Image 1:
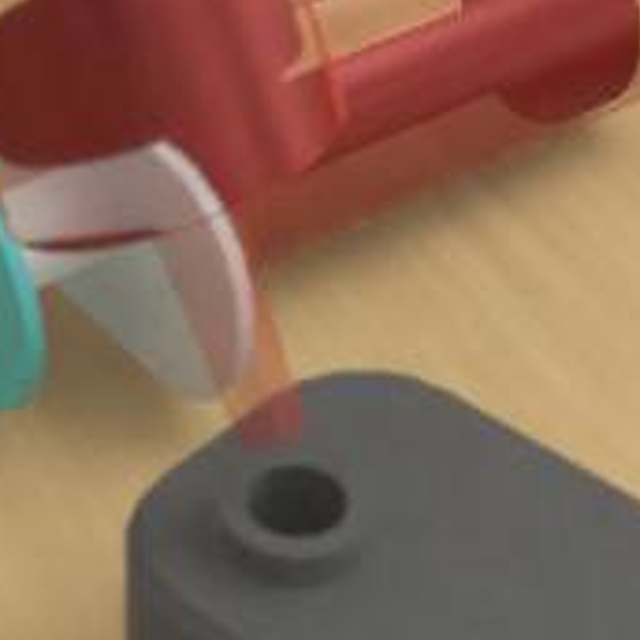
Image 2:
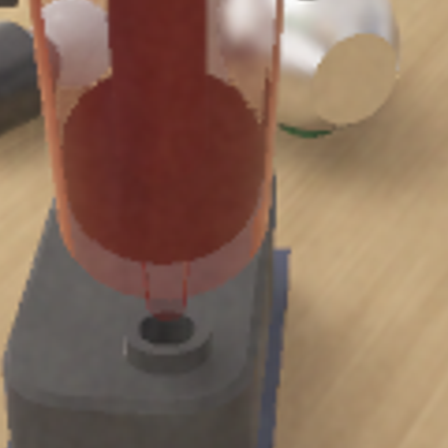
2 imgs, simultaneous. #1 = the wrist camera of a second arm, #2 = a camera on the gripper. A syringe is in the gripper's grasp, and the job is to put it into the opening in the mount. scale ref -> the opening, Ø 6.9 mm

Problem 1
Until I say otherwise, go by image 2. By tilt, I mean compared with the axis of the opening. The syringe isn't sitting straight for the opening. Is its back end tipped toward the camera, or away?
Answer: Toward
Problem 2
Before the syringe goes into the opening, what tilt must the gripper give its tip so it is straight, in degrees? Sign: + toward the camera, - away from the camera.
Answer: +24.7°
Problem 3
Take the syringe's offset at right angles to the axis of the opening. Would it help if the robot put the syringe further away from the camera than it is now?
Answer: Yes
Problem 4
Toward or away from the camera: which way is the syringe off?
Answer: Toward the camera
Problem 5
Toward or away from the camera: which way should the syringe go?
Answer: Away from the camera
